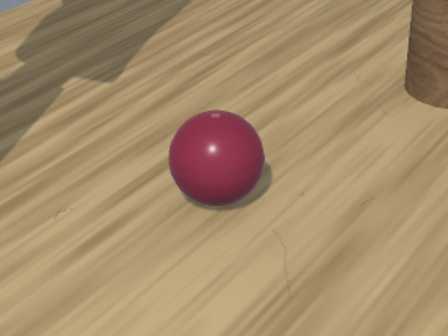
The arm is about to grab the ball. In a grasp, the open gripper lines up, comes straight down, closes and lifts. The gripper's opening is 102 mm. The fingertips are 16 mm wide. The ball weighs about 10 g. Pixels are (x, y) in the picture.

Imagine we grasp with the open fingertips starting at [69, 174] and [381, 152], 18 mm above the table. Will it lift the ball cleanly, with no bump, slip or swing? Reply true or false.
true
